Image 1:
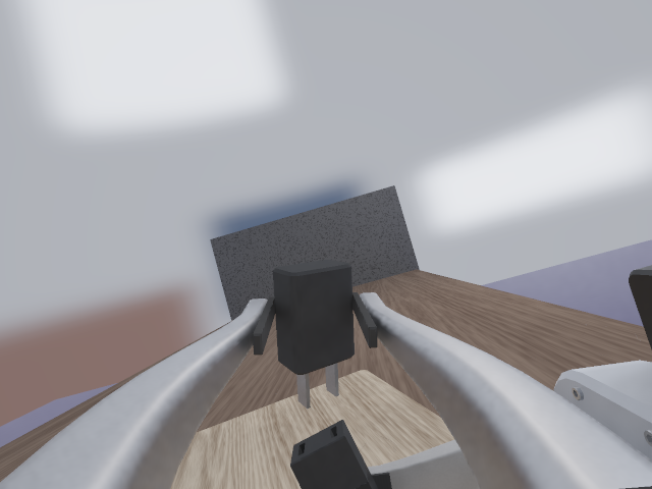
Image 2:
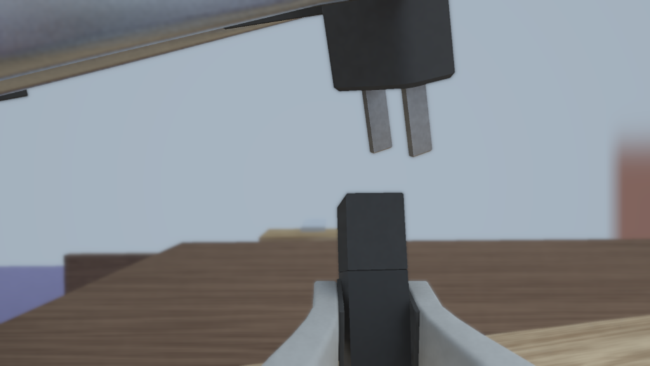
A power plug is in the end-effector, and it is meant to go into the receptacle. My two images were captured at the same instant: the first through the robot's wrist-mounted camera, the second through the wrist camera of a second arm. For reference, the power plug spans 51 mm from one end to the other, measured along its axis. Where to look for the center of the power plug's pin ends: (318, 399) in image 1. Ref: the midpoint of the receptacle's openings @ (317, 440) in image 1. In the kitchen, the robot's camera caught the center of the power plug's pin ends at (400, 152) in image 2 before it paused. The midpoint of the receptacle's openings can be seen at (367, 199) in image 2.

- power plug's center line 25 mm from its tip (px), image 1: (315, 334)
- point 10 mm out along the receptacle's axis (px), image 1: (304, 414)
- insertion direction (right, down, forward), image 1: [0.46, 0.89, -0.04]
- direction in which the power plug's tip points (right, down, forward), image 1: [0.04, 0.99, 0.11]
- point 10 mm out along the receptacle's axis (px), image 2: (366, 158)
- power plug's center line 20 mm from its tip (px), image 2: (389, 65)
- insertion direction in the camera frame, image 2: [0.02, 0.98, -0.18]
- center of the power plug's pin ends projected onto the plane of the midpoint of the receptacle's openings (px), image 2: (402, 195)
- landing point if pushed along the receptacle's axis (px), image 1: (331, 423)

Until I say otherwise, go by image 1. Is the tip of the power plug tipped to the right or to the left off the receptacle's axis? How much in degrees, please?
22° left

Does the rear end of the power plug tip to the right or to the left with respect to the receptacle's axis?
right

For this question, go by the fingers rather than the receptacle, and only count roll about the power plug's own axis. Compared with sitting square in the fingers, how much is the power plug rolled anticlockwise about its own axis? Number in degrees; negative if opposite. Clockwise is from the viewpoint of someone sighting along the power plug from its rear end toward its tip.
32

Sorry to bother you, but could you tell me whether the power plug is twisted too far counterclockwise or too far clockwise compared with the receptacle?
Counterclockwise

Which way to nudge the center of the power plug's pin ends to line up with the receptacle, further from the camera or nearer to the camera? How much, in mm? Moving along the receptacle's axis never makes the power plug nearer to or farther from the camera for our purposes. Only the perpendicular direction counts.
6.0 mm nearer

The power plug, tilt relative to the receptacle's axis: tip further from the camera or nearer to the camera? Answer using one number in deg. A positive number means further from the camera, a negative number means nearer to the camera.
15
